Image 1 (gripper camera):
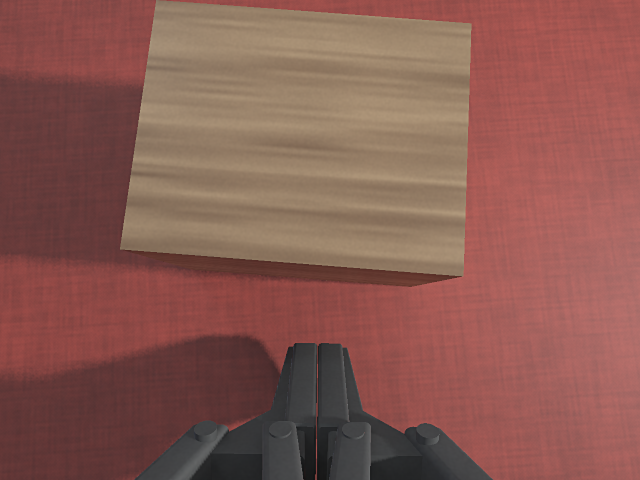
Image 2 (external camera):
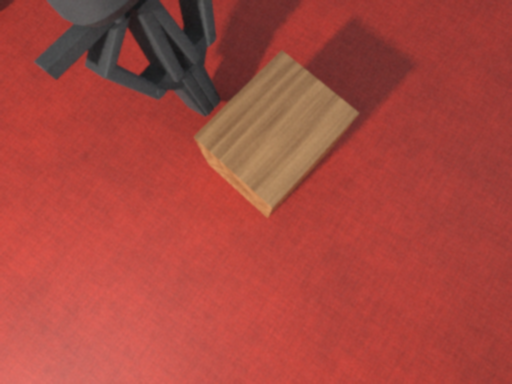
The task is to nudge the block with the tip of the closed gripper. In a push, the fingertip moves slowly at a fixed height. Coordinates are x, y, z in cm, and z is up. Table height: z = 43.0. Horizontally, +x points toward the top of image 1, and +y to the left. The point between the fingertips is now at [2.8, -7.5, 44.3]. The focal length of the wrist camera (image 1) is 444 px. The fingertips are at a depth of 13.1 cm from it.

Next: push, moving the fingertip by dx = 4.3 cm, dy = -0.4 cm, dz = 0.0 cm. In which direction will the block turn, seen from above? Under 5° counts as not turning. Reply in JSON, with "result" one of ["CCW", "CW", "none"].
{"result": "CCW"}

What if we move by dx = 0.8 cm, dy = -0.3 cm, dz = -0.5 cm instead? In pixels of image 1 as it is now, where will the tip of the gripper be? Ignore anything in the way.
[327, 348]

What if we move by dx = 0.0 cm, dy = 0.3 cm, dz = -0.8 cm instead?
[307, 374]

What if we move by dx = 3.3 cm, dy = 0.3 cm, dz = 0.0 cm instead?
[307, 266]

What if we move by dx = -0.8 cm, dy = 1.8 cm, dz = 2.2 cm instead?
[243, 428]

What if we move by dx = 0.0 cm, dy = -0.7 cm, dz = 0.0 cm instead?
[341, 378]
